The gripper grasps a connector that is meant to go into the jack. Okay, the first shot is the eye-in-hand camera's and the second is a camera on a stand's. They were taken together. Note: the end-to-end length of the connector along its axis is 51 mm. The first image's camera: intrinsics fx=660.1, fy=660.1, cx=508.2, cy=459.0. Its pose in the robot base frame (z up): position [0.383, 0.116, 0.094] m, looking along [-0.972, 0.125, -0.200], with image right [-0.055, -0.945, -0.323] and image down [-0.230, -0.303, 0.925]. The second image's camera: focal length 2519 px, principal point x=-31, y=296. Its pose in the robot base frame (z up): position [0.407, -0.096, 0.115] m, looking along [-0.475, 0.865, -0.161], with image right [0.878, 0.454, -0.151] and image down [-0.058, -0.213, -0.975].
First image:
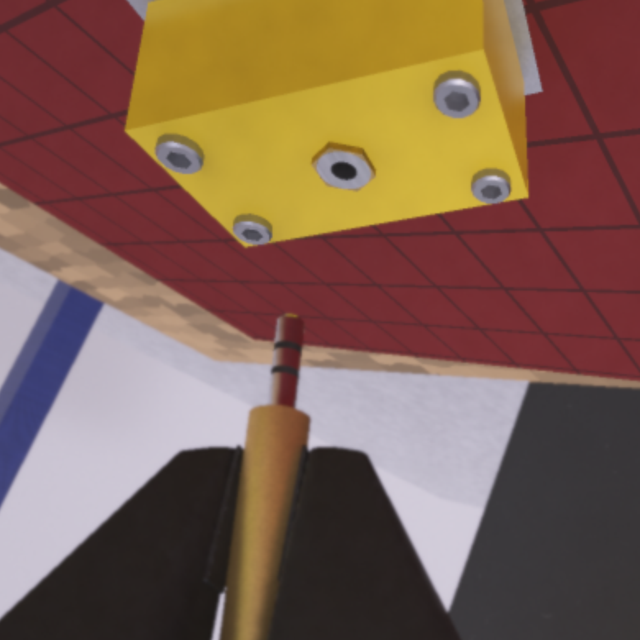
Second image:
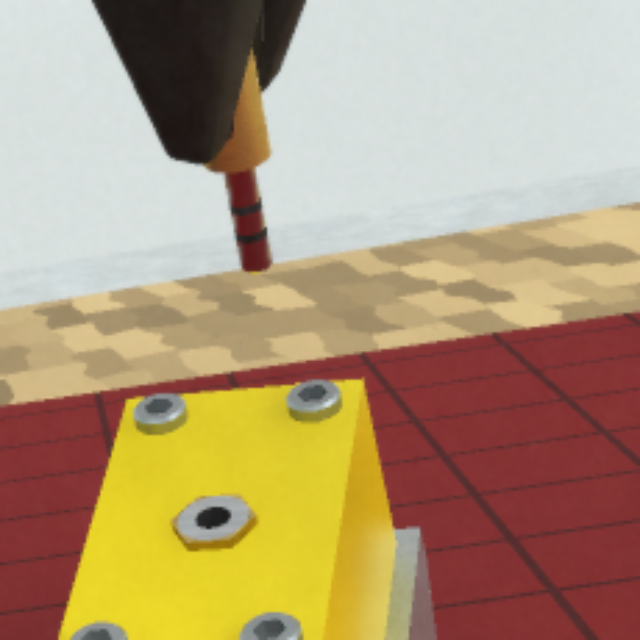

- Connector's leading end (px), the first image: x=291, y=318
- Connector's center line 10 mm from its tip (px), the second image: x=242, y=189
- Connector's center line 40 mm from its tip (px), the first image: x=255, y=627
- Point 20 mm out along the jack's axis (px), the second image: x=179, y=379
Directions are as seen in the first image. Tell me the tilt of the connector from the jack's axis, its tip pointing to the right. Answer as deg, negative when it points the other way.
2
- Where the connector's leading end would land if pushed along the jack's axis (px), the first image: x=308, y=116
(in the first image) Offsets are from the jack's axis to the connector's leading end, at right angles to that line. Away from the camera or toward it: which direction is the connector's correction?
Away from the camera.
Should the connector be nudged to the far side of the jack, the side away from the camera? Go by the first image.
Yes
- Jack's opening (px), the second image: x=213, y=518
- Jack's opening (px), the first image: x=343, y=170
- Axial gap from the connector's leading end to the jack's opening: 34 mm
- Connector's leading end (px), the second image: x=257, y=268
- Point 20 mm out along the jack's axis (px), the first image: x=337, y=276
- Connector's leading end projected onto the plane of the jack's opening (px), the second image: x=311, y=511
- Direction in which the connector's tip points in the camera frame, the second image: [0.21, 0.85, 0.48]
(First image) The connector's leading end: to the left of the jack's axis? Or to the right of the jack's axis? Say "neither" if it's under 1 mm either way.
Left
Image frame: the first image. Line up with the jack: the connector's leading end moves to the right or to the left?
Right
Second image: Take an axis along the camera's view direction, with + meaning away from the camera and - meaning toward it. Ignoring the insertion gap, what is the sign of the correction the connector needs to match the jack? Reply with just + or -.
+
